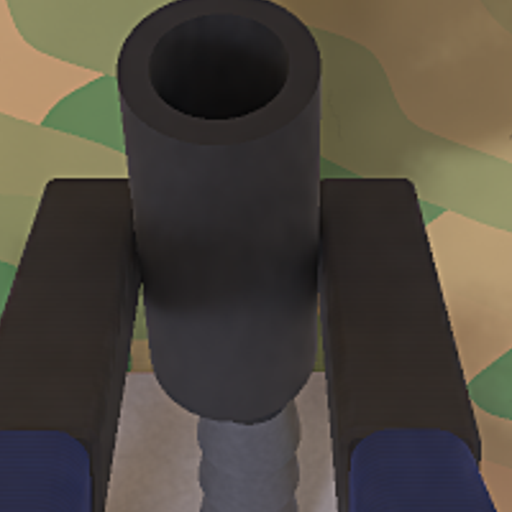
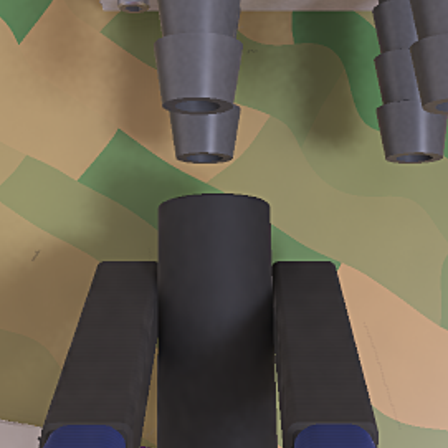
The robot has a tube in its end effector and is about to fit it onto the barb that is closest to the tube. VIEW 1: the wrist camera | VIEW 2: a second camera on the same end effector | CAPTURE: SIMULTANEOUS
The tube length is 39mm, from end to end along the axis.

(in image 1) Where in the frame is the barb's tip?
(248, 388)

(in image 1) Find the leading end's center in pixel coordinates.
(233, 347)

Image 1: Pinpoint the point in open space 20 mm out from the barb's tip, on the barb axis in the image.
(248, 251)

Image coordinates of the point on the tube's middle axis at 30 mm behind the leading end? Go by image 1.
(222, 140)

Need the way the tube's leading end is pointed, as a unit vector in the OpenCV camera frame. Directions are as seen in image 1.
[0.01, 0.72, 0.69]

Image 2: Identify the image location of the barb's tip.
(204, 158)

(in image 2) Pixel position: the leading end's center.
(214, 206)

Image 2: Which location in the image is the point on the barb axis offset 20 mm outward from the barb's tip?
(203, 306)

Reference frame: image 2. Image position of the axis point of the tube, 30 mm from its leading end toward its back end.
(217, 439)

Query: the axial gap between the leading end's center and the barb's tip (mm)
6.6 mm

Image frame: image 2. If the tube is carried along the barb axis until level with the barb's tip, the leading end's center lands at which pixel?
(214, 157)

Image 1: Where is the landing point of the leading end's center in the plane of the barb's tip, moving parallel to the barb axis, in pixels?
(234, 390)

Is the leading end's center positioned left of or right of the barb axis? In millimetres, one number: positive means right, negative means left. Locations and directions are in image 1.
-1.4

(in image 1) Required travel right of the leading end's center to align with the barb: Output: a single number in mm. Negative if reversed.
1.4

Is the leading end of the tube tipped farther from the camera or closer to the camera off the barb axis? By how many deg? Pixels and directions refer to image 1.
Farther, 4°

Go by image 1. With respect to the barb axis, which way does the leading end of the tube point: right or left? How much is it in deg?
Right, 1°

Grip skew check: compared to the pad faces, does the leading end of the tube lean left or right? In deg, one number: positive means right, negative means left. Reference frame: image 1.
1
